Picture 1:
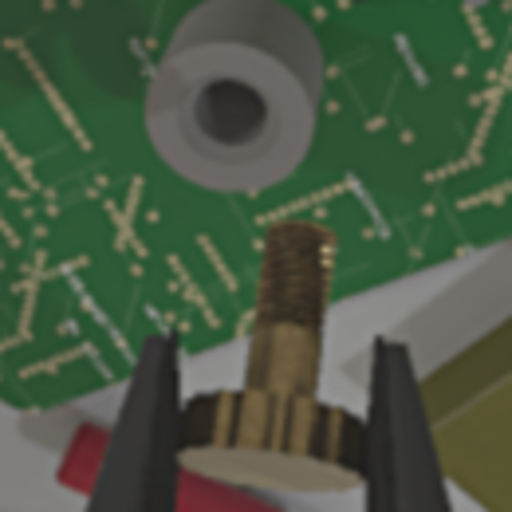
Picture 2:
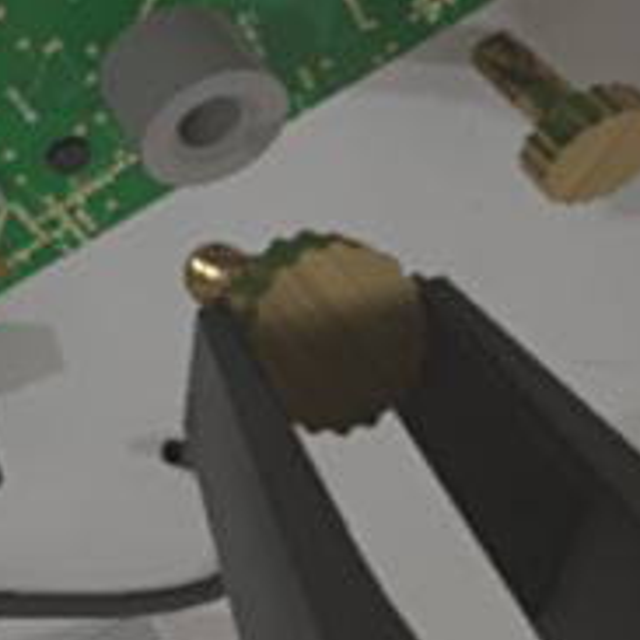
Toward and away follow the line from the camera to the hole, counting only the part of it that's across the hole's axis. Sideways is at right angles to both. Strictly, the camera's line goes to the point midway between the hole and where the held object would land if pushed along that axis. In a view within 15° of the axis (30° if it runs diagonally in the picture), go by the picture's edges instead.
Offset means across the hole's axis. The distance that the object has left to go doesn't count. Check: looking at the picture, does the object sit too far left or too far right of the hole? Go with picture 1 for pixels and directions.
Too far right
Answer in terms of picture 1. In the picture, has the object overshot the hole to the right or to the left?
It has overshot to the right.
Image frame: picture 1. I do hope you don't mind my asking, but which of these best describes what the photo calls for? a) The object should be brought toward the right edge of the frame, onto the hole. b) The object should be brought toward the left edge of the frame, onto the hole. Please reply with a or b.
b
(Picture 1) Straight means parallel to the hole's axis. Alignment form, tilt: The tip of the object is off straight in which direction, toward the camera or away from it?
The tip is off straight by 35° toward the camera.
